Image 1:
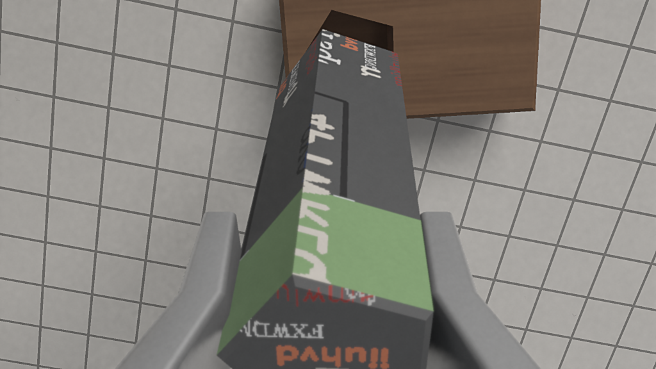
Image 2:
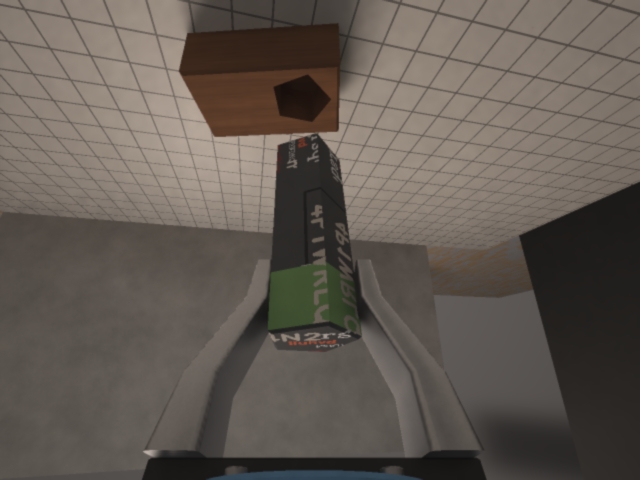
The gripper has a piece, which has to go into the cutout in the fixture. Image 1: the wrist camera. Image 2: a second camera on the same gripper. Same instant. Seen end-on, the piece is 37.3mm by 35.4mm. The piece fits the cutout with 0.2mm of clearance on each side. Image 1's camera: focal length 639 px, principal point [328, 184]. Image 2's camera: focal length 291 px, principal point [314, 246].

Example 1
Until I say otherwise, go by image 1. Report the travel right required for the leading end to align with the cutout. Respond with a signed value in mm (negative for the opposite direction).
3.9
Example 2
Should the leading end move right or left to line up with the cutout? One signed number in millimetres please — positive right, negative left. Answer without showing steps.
3.9
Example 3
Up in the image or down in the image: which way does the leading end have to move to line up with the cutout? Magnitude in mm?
up, 0.2 mm
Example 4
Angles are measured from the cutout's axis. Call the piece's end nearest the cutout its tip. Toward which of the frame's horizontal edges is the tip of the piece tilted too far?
Toward the top edge
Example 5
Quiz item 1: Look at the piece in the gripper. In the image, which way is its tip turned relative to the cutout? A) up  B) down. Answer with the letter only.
A
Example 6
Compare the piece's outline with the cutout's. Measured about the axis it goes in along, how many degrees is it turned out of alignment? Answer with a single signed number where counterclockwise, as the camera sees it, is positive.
-4 degrees
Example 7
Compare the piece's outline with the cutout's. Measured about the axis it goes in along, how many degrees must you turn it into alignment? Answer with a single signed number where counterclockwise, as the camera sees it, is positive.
+4 degrees
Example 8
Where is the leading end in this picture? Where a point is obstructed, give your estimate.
[343, 87]
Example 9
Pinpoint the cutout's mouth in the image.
[350, 60]
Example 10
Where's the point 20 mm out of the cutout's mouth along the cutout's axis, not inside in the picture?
[352, 70]
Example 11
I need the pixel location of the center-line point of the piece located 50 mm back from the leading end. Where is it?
[339, 176]
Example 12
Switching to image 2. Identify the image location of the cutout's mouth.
[301, 100]
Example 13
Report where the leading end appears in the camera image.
[306, 159]
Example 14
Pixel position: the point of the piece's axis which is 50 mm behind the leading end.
[308, 225]
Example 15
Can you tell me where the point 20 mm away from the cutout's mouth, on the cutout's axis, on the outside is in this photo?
[300, 125]
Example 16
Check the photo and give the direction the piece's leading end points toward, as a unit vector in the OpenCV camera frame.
[-0.04, -0.83, 0.56]
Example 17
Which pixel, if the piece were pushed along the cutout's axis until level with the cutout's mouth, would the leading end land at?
[307, 100]
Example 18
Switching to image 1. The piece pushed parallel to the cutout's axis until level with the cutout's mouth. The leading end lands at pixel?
[340, 61]
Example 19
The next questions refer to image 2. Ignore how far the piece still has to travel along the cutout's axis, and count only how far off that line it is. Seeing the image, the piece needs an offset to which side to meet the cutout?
The left
